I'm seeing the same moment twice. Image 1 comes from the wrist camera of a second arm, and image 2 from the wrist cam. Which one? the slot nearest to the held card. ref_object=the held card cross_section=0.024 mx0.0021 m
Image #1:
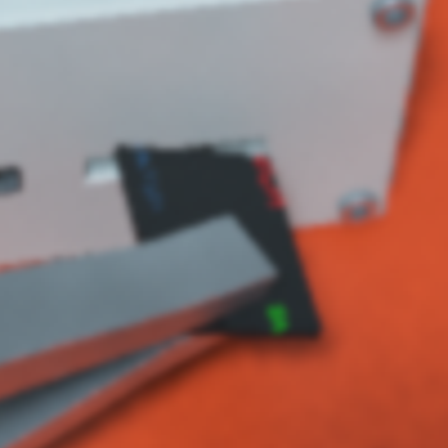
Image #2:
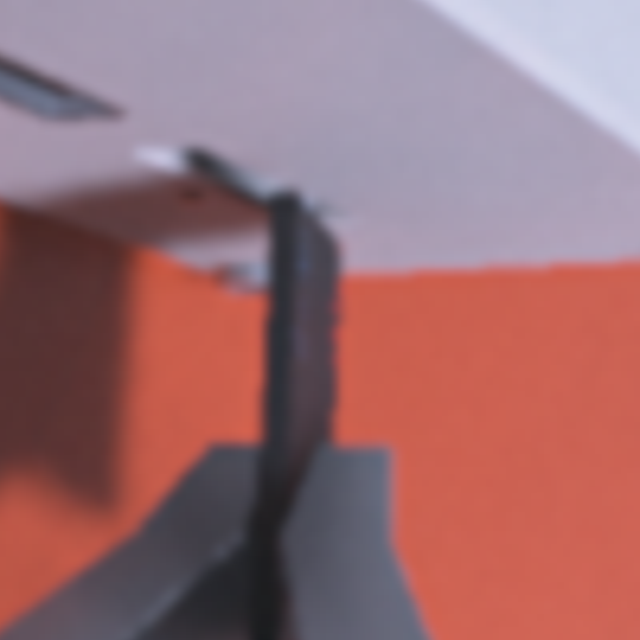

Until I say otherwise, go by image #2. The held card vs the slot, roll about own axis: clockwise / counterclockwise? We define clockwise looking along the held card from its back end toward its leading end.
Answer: Clockwise
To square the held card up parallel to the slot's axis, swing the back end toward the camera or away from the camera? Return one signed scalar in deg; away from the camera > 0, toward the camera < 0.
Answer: -2
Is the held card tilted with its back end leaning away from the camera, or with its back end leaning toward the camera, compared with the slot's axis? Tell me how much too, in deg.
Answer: Away, 2 deg
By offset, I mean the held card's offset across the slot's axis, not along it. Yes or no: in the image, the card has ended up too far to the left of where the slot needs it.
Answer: No
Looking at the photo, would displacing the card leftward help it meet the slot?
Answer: Yes
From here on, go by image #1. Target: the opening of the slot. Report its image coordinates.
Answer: (177,159)
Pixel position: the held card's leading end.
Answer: (192,153)
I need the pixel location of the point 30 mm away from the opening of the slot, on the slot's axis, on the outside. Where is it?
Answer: (217,327)
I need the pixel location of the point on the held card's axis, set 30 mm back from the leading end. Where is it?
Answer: (240,321)
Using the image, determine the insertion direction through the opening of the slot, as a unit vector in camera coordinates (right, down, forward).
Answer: [-0.20, -0.81, 0.55]
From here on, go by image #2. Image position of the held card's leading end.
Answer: (309,219)
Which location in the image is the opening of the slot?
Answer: (258,191)
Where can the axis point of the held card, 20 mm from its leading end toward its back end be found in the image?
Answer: (298,488)
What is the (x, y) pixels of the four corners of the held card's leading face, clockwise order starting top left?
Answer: (270,189), (300,189), (343,245), (317,245)
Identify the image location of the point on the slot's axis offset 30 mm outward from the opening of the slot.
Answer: (231,599)
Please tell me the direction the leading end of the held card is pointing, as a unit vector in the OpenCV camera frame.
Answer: [0.00, -0.97, 0.24]
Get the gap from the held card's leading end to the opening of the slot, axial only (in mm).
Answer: 2.0 mm
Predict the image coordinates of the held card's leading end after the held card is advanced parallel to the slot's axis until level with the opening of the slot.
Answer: (311,193)
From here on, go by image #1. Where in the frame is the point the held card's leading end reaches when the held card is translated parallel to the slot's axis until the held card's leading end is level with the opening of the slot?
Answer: (189,142)
